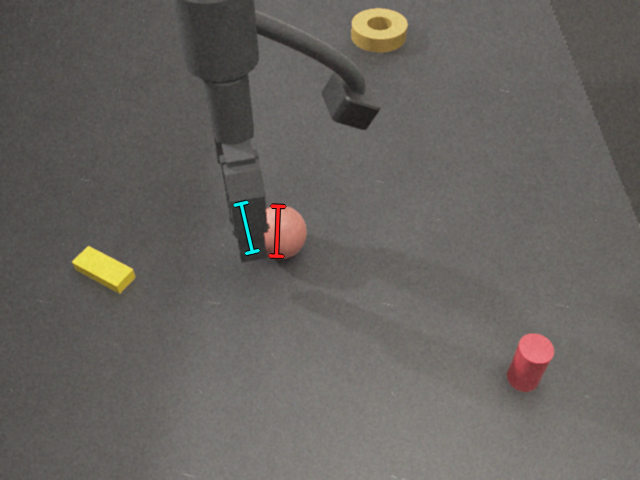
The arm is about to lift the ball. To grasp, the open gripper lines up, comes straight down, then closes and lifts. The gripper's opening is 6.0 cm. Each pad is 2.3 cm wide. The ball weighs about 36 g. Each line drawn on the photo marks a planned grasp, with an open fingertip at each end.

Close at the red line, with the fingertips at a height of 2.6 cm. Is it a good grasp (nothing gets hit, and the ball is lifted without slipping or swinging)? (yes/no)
yes
